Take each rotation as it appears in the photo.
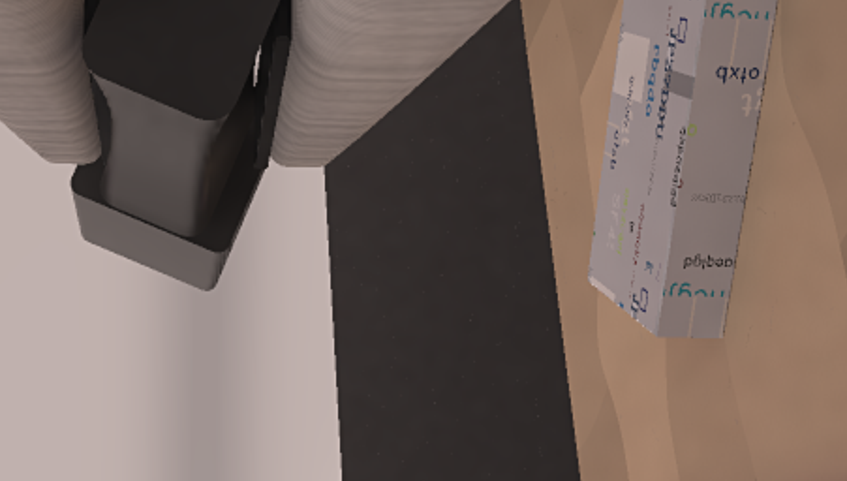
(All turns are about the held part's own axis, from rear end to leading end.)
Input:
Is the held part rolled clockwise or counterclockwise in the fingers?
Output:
Clockwise
